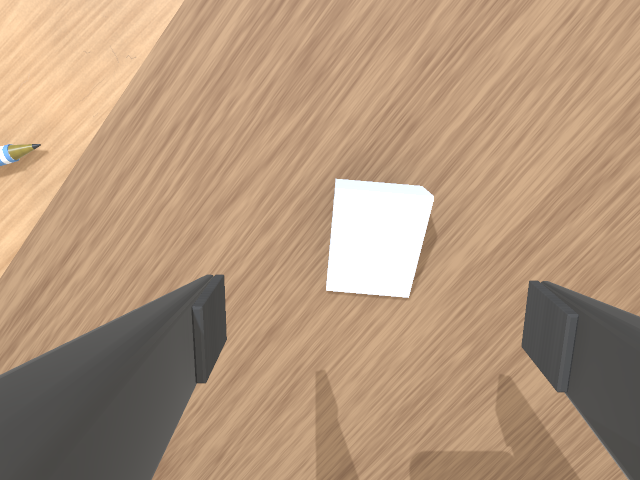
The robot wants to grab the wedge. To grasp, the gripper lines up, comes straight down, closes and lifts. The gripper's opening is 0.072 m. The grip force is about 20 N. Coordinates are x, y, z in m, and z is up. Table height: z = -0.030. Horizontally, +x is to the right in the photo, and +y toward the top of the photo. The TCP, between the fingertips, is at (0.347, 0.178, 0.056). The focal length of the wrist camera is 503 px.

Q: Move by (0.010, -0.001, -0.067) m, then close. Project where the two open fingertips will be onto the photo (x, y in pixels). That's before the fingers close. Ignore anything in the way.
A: (289, 242) and (484, 246)

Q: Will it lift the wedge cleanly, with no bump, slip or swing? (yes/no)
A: no
